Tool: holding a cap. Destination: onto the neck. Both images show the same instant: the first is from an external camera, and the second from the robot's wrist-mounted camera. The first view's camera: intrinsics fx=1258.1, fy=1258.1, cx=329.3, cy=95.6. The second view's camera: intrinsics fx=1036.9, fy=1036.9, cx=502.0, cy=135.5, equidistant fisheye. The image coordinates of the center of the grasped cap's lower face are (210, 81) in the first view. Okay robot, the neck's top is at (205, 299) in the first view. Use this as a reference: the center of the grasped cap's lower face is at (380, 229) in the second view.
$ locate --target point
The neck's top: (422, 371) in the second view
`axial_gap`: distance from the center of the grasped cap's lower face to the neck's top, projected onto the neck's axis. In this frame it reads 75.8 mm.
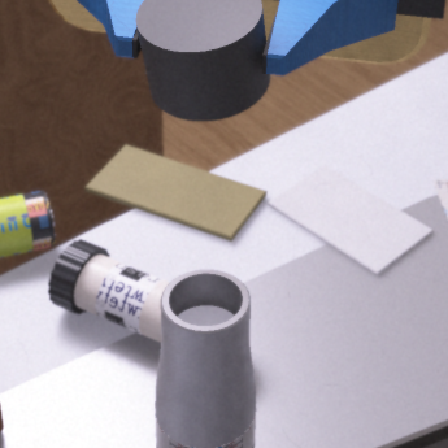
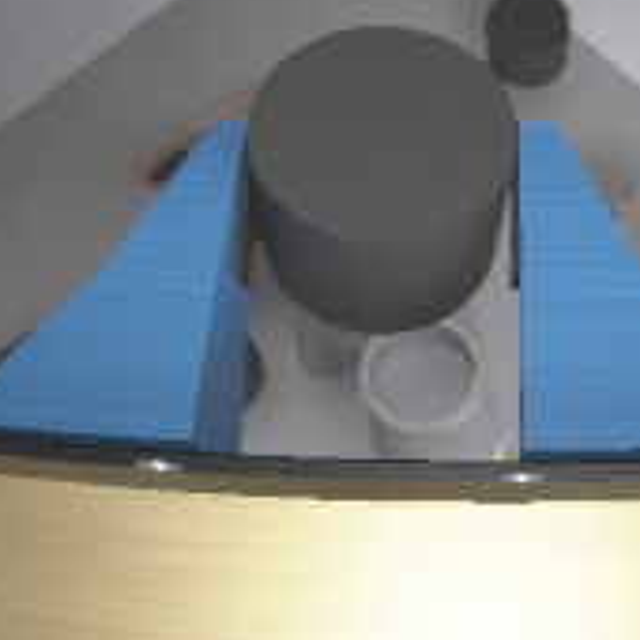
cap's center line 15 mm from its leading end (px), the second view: (381, 165)
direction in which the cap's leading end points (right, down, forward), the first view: [0.06, 0.75, 0.66]
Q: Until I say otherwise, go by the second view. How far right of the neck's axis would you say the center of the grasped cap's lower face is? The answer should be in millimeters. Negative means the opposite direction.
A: -1.3
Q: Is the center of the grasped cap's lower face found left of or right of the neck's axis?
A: left
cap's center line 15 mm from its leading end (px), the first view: (203, 37)
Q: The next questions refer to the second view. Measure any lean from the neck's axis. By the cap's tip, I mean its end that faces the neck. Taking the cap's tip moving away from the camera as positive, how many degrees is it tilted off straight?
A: -5°
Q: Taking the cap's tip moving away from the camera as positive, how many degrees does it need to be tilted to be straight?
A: 5°
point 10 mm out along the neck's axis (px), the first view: (205, 274)
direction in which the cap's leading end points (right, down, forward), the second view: [-0.11, 0.60, 0.79]
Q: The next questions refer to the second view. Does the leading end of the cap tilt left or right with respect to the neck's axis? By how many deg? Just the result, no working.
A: 8 degrees left
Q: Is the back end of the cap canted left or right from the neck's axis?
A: right
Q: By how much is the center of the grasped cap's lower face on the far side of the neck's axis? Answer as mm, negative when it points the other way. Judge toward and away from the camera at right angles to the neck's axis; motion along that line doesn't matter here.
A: -4.2
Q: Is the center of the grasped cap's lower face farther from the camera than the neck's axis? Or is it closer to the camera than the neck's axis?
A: closer
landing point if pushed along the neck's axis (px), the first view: (209, 288)
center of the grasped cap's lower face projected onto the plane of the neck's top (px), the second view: (420, 392)
